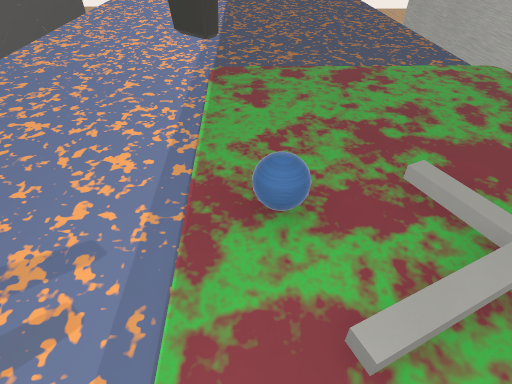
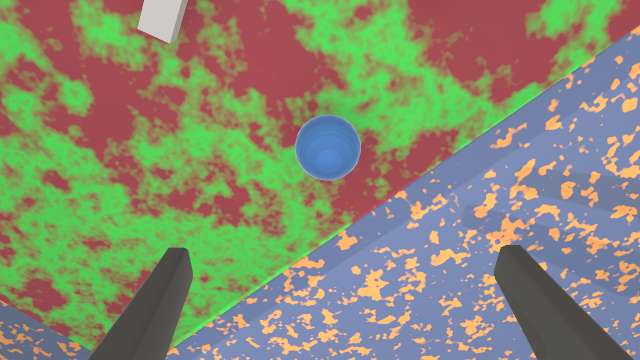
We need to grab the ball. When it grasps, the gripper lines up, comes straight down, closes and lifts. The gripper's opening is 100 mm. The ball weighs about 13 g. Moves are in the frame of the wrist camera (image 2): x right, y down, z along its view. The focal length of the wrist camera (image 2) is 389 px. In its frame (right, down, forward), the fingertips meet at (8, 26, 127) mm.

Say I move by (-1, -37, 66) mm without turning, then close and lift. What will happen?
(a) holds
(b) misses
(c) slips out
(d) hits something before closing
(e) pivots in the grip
c

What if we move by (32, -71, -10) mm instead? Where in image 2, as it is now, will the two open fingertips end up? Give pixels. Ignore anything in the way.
(288, 31) and (619, 32)

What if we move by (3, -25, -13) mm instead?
(186, 185) and (525, 183)
